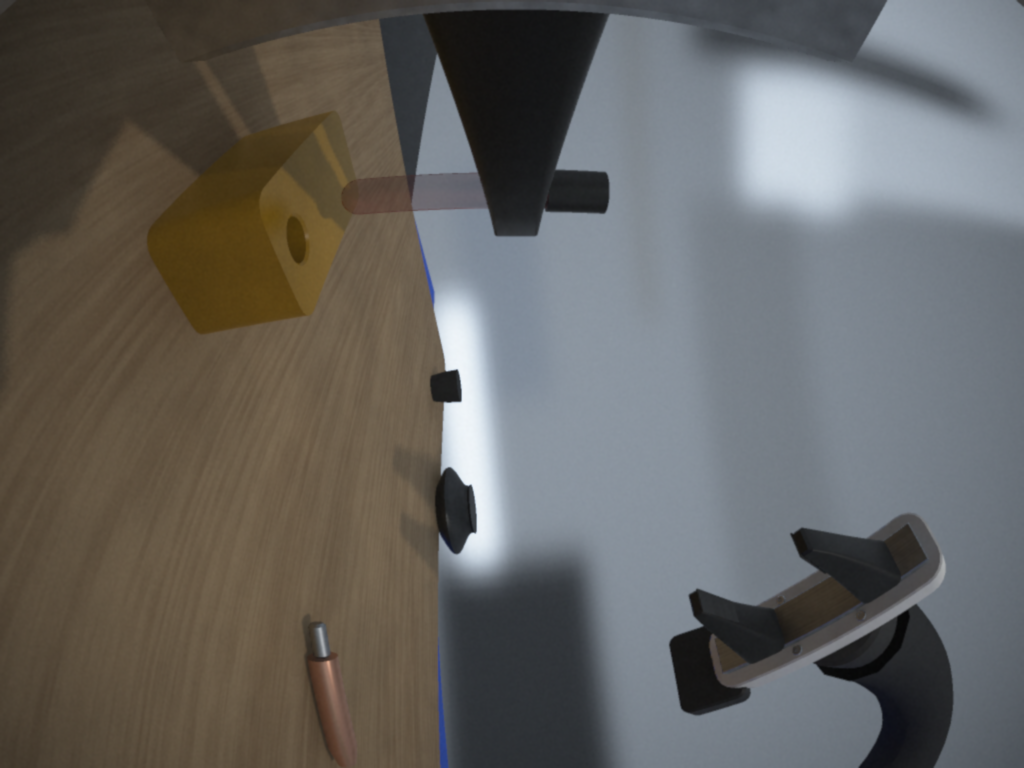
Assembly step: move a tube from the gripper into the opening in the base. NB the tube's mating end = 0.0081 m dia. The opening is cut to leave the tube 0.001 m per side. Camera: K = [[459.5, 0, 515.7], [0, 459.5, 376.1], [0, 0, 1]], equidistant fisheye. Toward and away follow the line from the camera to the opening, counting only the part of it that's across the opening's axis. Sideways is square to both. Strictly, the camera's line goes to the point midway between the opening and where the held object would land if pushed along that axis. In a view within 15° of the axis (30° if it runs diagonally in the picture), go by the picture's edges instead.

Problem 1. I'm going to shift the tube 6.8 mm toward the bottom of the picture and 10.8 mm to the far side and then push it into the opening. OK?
No. That move goes the wrong way. Swing the tube's back end 6° toward the top of the picture, pivoting on its leading end. Shift the tube 6.8 mm toward the bottom of the picture and 10.8 mm to the near side. Then slide it straight in.
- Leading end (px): (342, 198)
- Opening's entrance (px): (298, 239)
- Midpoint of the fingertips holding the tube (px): (516, 208)
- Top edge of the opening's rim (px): (294, 215)
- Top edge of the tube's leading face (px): (341, 190)
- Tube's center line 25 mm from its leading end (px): (452, 191)
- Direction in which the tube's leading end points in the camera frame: [-1.00, 0.02, -0.05]
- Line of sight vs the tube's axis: 72°

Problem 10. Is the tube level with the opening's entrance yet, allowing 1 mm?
No
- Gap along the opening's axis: 7.5 mm
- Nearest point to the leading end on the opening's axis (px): (330, 232)
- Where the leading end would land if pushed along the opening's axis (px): (312, 204)
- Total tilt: 6°
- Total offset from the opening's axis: 12.7 mm
